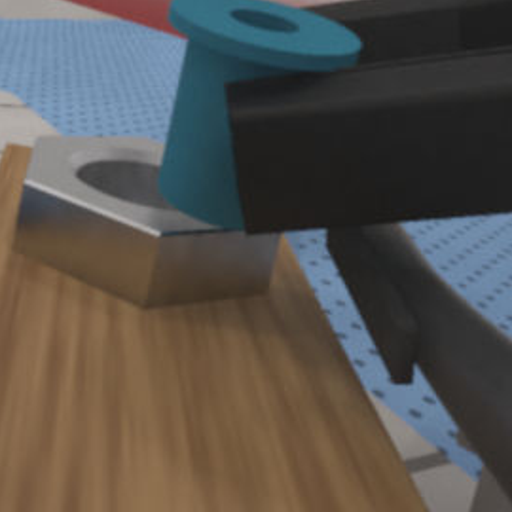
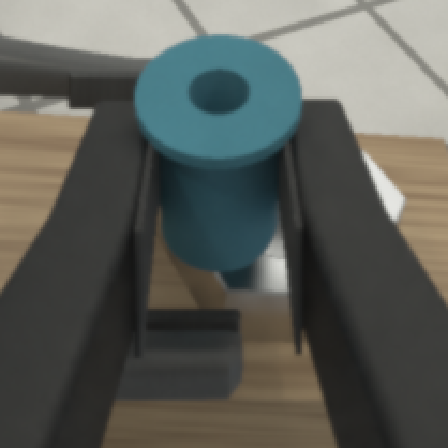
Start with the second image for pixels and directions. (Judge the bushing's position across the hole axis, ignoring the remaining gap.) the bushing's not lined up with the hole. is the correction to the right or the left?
to the right

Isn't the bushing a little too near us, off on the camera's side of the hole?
Yes

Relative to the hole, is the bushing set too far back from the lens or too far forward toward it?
Too far forward toward the lens, 11.4 mm.

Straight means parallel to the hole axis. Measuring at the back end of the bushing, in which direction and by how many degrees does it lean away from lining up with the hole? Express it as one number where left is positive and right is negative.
+7°

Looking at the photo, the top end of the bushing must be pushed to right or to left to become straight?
right

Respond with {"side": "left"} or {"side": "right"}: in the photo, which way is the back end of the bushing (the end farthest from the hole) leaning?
{"side": "left"}
